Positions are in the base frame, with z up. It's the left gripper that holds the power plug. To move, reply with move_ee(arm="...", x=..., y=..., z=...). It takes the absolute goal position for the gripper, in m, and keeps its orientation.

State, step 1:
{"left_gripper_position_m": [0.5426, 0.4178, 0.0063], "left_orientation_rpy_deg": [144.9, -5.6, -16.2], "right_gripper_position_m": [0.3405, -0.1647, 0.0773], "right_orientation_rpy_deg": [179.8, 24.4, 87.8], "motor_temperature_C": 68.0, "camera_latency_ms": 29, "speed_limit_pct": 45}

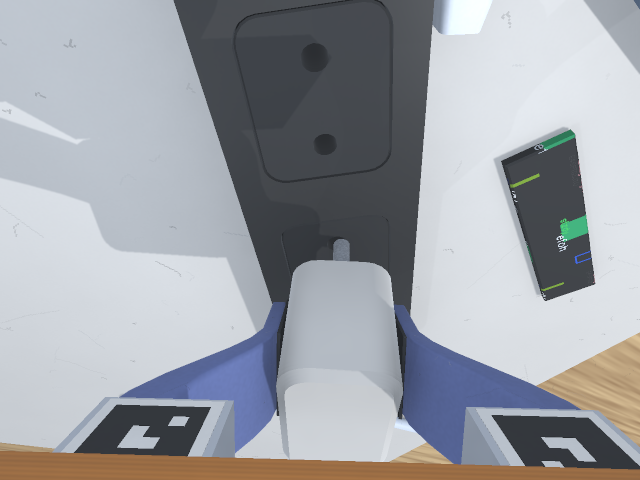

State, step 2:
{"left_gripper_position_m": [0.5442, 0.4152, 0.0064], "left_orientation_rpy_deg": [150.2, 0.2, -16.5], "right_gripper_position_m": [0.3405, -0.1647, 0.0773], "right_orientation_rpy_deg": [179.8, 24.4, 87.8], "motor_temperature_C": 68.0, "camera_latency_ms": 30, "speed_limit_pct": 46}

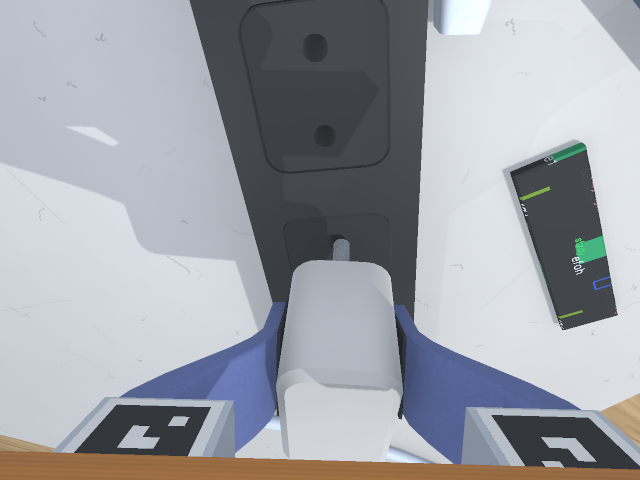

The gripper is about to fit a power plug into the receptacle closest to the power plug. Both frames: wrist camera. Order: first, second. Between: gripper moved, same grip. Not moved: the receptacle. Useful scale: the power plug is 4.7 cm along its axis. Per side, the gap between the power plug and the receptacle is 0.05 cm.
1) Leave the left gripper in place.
move_ee(arm="left", x=0.5442, y=0.4152, z=0.0064)
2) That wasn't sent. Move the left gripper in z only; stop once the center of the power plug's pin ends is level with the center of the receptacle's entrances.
move_ee(arm="left", x=0.5442, y=0.4152, z=0.0054)
